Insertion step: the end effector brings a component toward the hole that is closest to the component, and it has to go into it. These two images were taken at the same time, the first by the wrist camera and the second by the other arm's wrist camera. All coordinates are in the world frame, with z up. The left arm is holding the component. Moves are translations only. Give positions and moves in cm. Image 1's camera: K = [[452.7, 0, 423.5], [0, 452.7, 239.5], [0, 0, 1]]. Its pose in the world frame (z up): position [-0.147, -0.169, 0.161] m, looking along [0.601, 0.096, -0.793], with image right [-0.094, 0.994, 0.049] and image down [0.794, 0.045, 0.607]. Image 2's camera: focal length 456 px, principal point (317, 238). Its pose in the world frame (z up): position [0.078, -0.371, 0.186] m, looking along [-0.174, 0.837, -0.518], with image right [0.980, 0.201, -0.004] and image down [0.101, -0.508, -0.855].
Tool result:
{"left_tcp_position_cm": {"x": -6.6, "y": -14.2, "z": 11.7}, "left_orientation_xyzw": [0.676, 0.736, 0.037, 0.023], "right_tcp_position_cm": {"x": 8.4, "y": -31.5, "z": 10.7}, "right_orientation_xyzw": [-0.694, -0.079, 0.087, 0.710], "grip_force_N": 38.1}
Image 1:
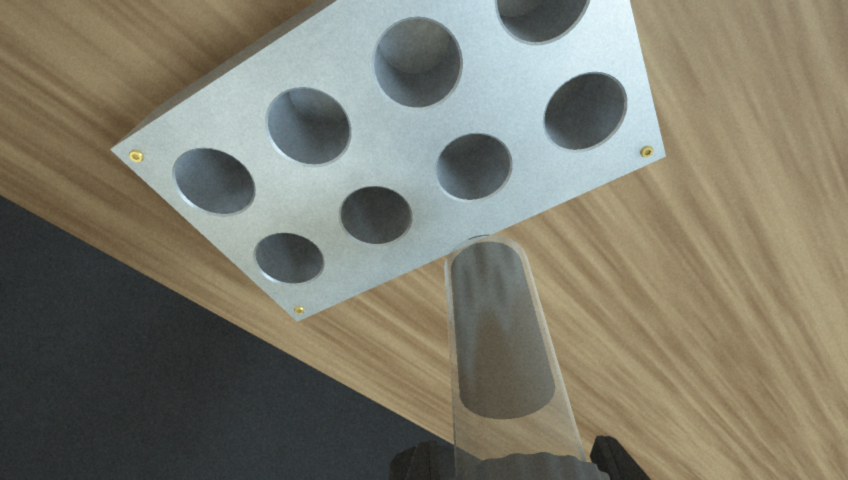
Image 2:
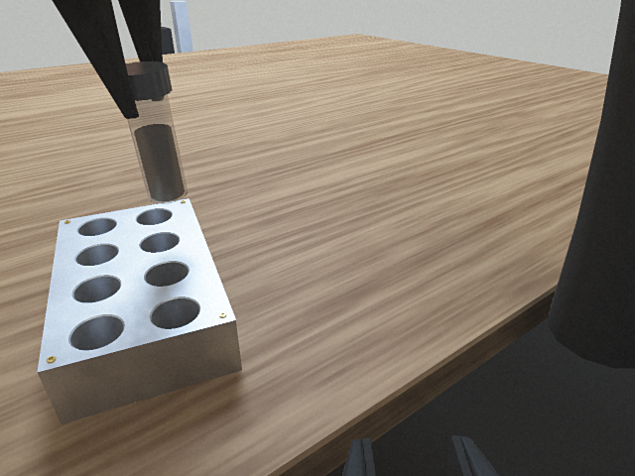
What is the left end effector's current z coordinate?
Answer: 11.7 cm
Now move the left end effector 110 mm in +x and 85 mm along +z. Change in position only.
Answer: {"x": 11.0, "y": 0.0, "z": 8.5}
